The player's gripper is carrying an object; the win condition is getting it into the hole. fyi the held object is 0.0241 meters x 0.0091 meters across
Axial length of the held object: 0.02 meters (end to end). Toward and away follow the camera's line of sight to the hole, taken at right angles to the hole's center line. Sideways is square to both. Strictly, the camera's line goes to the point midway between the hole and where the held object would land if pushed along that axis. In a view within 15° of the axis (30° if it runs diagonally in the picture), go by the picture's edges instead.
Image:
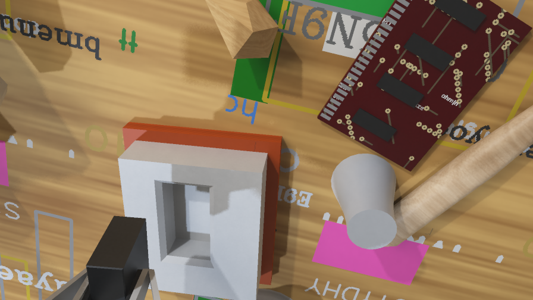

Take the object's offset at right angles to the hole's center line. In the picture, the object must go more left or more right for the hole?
More right
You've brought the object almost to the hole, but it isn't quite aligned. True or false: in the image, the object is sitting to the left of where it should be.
True
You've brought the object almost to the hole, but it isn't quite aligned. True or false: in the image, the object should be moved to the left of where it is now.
False
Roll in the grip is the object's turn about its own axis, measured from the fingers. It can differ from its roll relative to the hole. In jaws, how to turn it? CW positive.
-3°
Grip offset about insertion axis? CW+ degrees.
+3°
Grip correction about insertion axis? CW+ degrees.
-3°
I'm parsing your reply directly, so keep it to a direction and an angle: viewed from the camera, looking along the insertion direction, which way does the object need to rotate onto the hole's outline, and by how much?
counterclockwise 2°
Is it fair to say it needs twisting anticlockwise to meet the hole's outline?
Yes
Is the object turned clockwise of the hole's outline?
Yes.
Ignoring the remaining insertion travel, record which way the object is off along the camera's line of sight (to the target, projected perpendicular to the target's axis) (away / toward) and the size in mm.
Toward, 1 mm
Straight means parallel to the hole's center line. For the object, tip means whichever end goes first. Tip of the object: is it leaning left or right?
Left.
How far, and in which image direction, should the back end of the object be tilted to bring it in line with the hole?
6° to the left
